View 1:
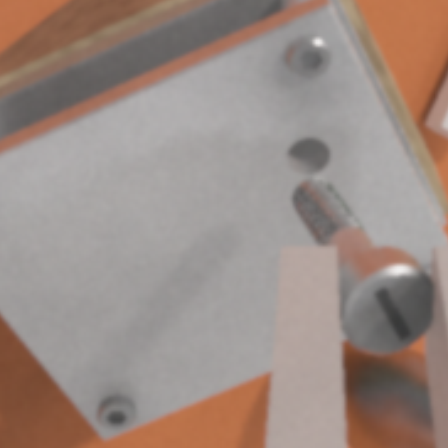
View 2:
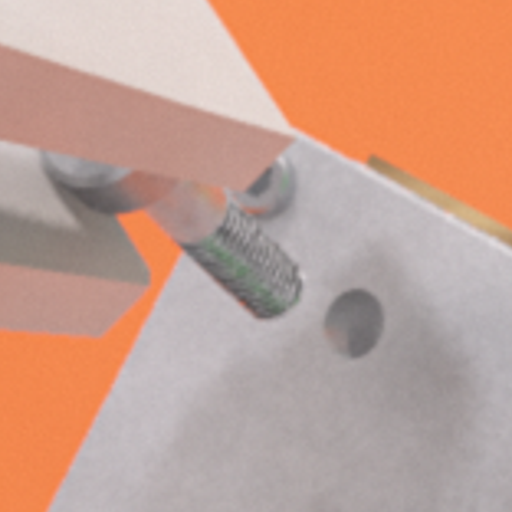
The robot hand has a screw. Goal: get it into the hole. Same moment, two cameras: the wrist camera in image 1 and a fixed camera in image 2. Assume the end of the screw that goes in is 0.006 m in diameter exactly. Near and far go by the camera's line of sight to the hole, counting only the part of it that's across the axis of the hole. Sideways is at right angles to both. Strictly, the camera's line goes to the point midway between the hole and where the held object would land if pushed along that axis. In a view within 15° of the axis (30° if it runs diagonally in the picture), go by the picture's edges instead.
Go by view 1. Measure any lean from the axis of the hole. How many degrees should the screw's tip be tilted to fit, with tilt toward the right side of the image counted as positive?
12°

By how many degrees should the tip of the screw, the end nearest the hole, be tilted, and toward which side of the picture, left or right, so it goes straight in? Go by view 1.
12° to the right

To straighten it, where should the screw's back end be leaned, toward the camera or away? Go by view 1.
It should be leaned away from the camera.

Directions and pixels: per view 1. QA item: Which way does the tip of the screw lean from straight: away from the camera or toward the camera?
The tip leans 6° away from the camera.

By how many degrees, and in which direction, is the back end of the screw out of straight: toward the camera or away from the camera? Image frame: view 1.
6°, toward the camera

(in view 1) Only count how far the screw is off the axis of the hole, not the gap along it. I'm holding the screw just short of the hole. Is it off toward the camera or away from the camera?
It's off toward the camera.
